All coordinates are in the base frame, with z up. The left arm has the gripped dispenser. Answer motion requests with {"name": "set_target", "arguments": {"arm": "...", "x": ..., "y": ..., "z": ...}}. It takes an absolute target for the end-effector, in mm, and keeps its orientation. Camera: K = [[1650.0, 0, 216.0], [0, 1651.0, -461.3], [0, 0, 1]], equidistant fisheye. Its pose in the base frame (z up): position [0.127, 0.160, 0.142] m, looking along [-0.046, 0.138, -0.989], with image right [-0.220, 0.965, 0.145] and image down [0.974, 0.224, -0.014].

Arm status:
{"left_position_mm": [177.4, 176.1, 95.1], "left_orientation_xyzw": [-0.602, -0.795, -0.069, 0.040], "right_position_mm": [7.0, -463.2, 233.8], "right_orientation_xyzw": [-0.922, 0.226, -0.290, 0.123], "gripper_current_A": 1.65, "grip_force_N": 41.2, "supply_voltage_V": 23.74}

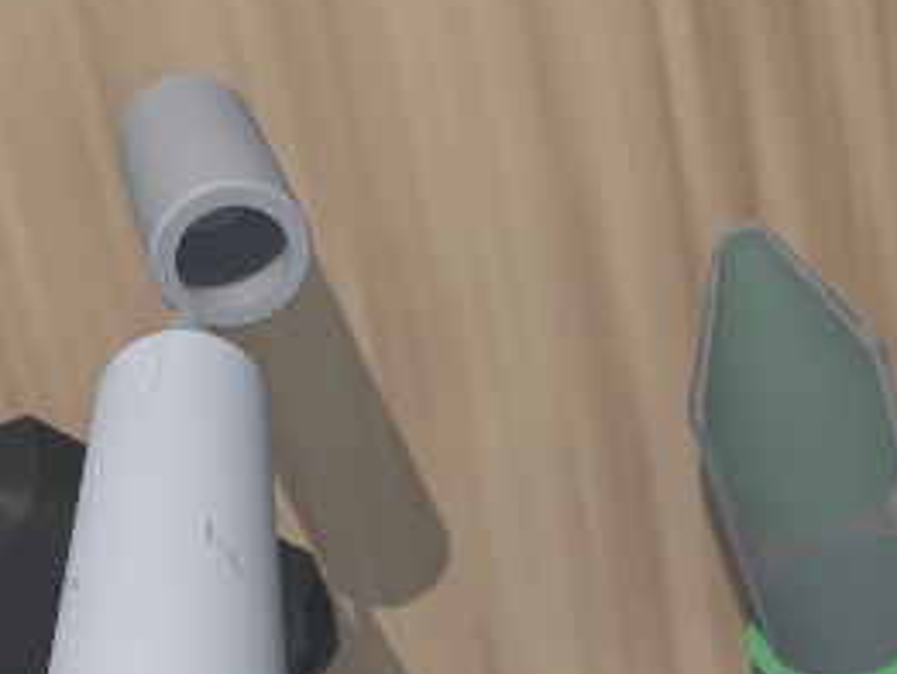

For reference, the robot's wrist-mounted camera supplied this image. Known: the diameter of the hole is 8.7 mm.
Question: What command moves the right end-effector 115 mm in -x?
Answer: {"name": "set_target", "arguments": {"arm": "right", "x": -108.0, "y": -463.2, "z": 233.8}}
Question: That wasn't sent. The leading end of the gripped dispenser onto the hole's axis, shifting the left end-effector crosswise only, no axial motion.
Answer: {"name": "set_target", "arguments": {"arm": "left", "x": 172.5, "y": 178.5, "z": 95.1}}
